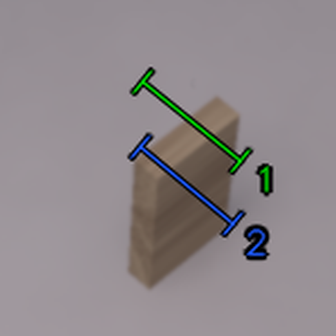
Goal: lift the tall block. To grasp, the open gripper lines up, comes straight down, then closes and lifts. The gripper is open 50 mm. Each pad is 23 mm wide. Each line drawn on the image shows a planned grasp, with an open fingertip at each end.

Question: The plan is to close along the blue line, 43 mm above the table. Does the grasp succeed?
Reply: Yes.
